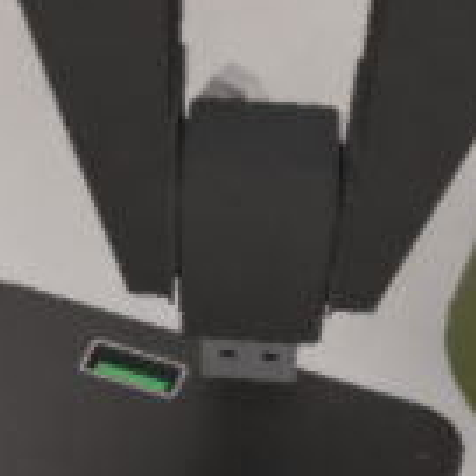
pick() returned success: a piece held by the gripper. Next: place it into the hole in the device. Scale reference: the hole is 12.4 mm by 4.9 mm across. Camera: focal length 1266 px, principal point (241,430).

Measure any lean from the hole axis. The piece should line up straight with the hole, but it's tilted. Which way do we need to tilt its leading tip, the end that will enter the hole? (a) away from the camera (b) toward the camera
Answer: b
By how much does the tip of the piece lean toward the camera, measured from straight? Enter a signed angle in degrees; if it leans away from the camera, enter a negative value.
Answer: -7°
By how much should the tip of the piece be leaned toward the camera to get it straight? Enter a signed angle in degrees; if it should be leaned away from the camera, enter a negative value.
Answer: 7°
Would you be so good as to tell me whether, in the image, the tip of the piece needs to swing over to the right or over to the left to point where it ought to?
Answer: It needs to swing 2° over to the left.
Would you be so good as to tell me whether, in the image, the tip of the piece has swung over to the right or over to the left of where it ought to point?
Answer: It has swung 2° over to the right.
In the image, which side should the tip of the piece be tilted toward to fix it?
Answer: Left
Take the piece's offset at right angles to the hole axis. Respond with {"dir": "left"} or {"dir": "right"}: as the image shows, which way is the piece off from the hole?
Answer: {"dir": "right"}
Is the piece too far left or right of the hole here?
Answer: right
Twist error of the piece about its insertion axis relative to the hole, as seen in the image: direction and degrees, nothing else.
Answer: counterclockwise 15°
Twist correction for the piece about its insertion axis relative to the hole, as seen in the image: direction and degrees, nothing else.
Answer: clockwise 15°
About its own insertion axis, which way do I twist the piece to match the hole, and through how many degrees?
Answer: Clockwise, through 15 degrees.
